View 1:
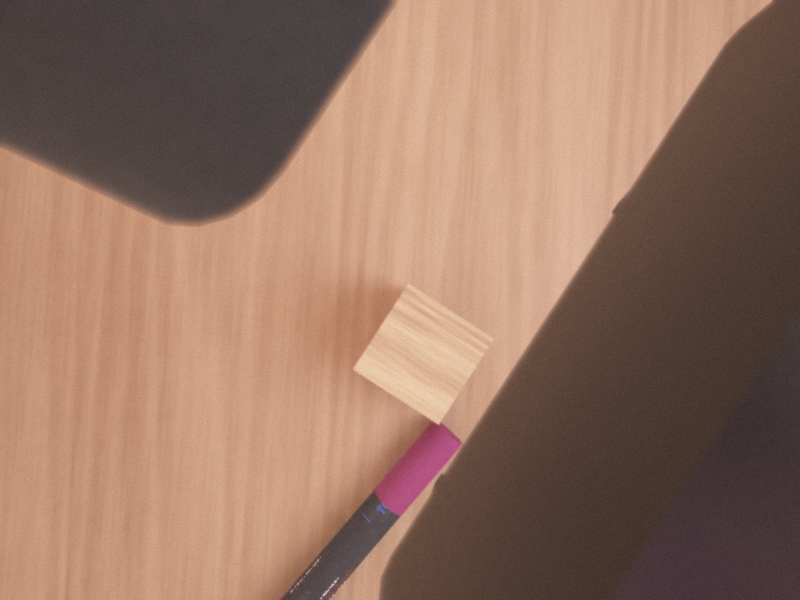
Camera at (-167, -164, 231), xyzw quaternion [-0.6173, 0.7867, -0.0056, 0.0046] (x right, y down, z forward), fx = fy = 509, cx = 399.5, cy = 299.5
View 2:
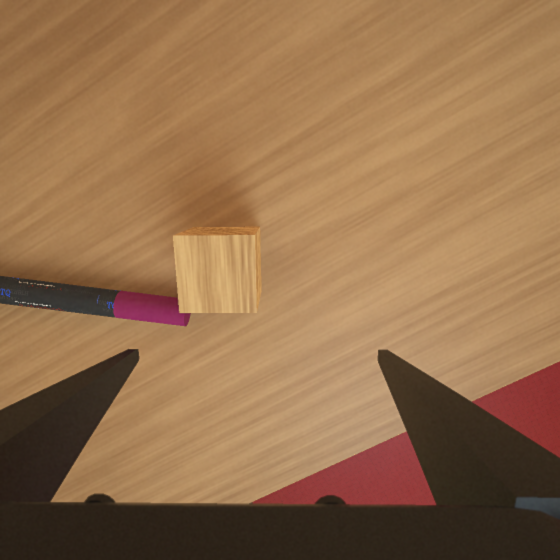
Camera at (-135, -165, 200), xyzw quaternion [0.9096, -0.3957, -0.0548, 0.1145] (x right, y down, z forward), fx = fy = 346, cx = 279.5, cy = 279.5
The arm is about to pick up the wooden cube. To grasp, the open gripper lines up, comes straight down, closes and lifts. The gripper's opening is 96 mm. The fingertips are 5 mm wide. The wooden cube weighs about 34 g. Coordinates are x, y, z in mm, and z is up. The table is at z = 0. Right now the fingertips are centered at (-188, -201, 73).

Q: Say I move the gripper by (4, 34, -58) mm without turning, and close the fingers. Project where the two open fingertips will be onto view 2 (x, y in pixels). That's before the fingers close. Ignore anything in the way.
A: (136, 261) and (312, 261)

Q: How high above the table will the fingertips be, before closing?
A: 15 mm

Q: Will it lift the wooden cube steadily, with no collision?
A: Yes.

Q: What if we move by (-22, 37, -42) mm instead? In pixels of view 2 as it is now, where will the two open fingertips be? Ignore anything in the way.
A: (88, 300) and (274, 300)
